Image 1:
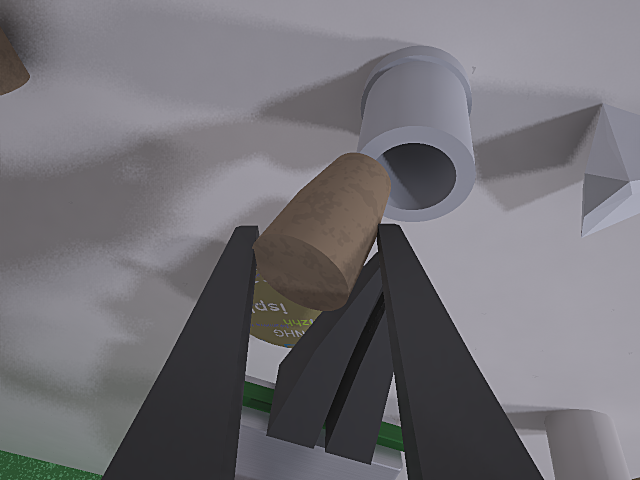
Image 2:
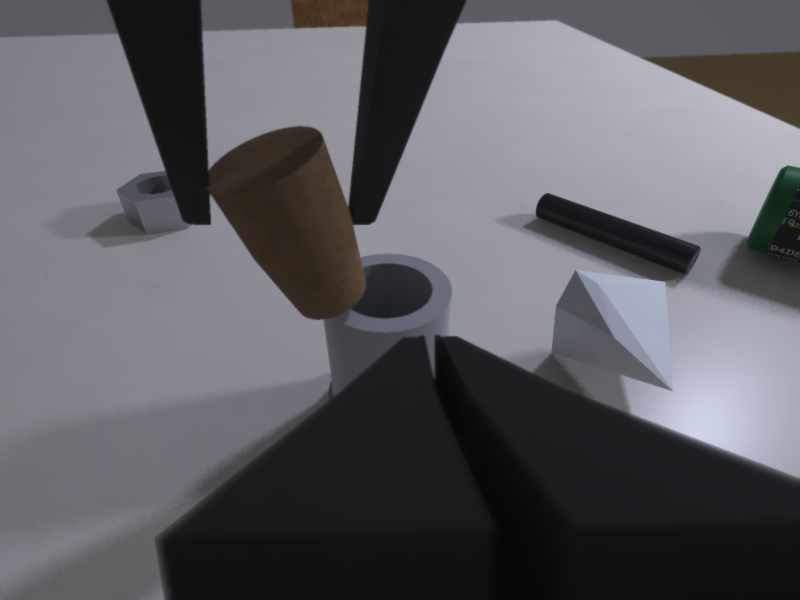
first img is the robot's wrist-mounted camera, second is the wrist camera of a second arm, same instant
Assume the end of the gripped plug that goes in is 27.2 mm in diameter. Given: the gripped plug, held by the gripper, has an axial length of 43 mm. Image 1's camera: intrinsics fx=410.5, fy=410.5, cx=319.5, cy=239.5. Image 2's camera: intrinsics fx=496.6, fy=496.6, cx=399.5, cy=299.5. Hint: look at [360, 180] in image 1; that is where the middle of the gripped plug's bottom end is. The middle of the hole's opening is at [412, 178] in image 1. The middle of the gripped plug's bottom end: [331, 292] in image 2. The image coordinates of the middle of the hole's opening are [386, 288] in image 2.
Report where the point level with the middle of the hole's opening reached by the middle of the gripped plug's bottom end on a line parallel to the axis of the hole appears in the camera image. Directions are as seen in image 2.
[332, 301]
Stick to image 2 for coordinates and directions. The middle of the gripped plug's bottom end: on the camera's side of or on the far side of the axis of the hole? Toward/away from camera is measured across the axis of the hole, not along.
Camera's side
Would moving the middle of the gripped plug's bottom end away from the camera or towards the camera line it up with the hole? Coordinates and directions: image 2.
Away
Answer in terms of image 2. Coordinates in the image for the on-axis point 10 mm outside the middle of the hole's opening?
[385, 260]
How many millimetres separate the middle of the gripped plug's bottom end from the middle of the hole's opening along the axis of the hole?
3.0 mm
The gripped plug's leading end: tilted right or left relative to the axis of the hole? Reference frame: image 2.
Right
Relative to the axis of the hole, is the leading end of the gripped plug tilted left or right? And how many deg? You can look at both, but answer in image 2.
Right, 15 deg
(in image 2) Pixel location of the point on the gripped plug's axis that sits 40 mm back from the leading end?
[269, 170]
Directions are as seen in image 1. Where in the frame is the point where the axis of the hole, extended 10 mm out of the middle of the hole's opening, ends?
[411, 199]
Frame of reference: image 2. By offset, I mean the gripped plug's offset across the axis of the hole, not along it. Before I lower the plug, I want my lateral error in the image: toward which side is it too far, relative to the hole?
The left.
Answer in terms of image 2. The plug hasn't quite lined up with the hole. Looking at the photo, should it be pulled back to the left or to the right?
It should be pulled back to the right.
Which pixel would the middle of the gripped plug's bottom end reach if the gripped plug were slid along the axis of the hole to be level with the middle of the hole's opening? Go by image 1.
[361, 174]
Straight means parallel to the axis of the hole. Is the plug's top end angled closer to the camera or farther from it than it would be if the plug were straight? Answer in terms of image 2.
It's angled closer to the camera.
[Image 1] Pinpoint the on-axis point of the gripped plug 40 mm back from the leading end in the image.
[304, 266]
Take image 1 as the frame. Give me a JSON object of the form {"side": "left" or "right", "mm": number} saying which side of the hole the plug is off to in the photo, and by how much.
{"side": "left", "mm": 16.6}
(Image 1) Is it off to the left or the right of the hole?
left
